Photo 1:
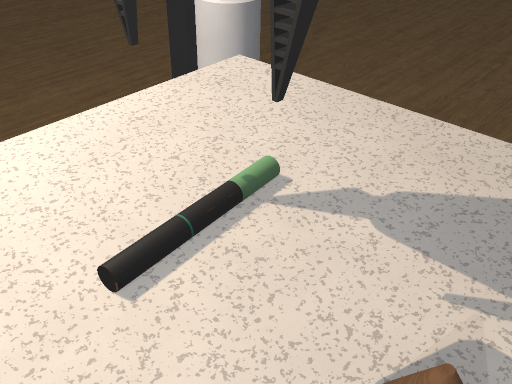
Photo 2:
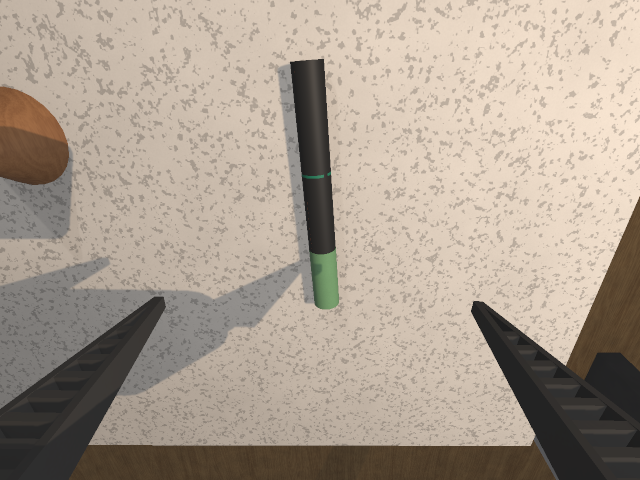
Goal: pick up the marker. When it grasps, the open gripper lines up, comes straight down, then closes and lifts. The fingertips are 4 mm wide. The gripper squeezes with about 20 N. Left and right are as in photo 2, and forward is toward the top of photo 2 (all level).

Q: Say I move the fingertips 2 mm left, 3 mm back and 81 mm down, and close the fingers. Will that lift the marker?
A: No.

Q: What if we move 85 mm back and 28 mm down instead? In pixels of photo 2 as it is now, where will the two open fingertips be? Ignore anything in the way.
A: (219, 402) and (418, 405)

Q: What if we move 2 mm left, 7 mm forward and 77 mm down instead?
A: (218, 201) and (414, 204)

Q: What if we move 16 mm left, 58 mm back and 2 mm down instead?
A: (156, 411) and (403, 415)
